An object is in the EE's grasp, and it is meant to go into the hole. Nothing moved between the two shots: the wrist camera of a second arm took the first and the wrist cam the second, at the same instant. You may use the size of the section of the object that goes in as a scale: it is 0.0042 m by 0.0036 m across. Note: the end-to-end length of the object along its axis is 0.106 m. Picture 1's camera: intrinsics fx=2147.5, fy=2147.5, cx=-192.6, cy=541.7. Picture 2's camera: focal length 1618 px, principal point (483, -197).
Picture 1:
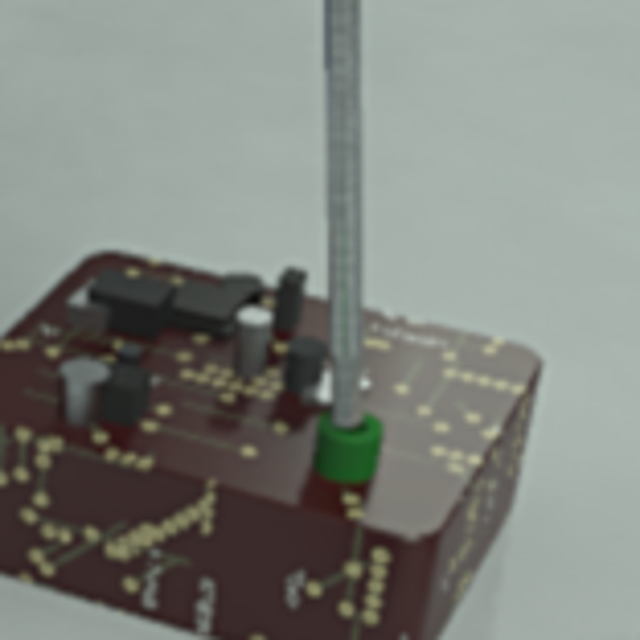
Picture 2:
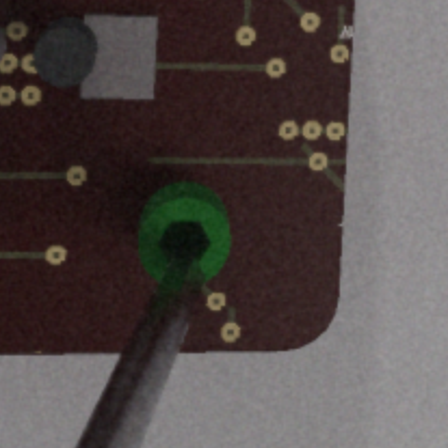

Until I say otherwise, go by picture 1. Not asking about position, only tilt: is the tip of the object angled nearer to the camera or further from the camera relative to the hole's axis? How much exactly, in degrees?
2° nearer

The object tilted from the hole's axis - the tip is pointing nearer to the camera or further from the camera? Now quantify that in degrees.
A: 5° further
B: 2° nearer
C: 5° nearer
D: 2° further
B
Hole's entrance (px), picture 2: (184, 243)

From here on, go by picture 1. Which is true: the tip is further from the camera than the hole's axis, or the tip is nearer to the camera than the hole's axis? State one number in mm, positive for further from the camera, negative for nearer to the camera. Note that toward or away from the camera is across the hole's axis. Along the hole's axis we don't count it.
-2.5

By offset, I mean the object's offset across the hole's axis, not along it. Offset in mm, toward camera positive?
2.5 mm
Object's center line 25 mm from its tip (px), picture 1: (345, 238)
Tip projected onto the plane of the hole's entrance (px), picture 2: (183, 269)
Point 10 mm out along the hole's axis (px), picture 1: (361, 356)
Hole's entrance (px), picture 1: (350, 425)
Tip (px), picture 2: (184, 276)
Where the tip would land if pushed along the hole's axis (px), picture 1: (344, 434)

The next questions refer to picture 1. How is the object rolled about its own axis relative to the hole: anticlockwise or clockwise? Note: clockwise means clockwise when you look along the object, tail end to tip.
Anticlockwise
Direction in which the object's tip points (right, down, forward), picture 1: [0.13, 0.86, 0.49]
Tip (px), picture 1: (346, 421)
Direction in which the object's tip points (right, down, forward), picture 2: [-0.05, -0.02, 1.00]
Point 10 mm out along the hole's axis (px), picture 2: (185, 276)
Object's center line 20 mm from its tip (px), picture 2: (149, 354)
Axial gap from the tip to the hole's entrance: 1.9 mm

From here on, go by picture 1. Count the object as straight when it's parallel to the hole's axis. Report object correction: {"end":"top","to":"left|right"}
{"end":"top","to":"right"}

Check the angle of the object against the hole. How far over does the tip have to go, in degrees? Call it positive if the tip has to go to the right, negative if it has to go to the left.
-8°

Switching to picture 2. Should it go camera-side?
Yes.

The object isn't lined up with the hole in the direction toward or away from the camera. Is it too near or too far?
Too far
